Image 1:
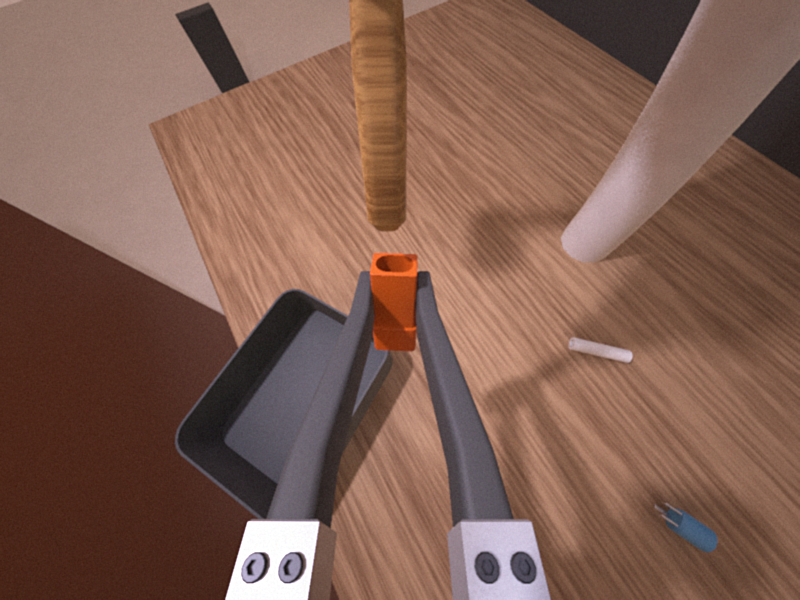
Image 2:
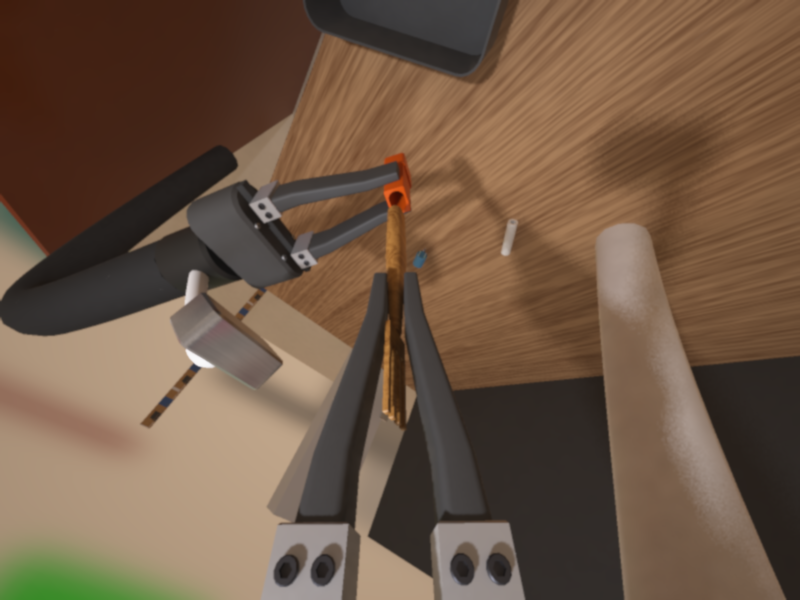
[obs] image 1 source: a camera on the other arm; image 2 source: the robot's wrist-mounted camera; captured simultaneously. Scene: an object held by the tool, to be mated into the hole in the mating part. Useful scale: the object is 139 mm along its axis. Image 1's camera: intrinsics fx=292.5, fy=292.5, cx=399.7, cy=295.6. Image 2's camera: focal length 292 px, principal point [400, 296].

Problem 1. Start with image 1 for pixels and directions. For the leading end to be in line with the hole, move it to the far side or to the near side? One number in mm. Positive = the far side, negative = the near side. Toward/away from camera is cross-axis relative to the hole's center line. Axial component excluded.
-0.2
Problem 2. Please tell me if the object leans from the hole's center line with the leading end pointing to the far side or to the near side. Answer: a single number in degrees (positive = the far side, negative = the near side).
0
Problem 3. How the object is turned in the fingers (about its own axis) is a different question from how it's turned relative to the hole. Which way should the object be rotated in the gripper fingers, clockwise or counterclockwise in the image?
Clockwise
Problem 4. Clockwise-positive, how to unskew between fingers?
+19°
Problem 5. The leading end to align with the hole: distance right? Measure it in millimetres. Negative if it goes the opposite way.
2.5
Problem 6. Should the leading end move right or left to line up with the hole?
Right
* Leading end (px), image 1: [387, 227]
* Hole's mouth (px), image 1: [394, 263]
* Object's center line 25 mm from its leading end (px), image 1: [384, 162]
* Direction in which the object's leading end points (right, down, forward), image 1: [0.01, 0.69, 0.72]
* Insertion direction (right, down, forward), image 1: [0.00, 0.69, 0.73]
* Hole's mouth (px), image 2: [397, 201]
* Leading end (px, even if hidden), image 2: [396, 212]
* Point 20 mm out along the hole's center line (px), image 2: [397, 216]
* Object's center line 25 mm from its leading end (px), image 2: [396, 233]
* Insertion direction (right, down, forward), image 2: [0.00, -0.73, 0.68]
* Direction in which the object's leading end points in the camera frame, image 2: [-0.01, -0.72, 0.69]
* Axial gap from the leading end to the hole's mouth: 18.4 mm
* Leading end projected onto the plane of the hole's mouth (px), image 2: [396, 198]
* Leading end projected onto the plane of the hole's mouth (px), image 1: [388, 263]
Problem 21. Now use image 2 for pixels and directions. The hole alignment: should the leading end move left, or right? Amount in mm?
Right, 0.8 mm
